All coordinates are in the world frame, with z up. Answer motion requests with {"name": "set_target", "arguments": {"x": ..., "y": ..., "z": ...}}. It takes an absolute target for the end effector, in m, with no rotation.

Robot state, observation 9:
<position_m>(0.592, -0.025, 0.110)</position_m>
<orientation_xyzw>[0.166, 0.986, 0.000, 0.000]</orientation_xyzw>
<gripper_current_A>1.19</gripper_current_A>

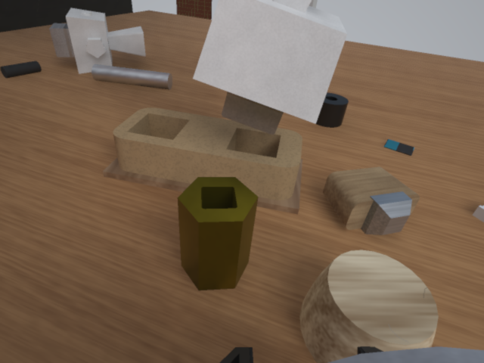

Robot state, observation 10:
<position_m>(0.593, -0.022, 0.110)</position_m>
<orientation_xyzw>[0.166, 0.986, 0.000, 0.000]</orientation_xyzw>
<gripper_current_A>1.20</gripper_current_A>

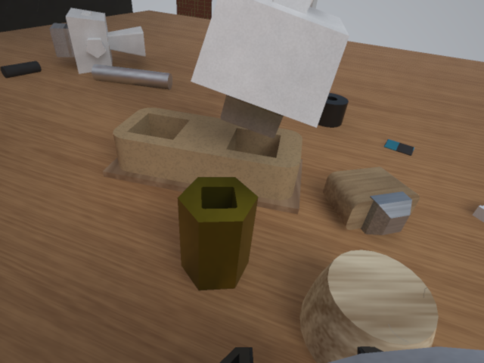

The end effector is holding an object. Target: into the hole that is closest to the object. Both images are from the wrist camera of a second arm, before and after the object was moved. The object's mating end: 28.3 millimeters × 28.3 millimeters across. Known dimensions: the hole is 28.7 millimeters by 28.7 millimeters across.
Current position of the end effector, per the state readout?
(0.593, -0.022, 0.110)
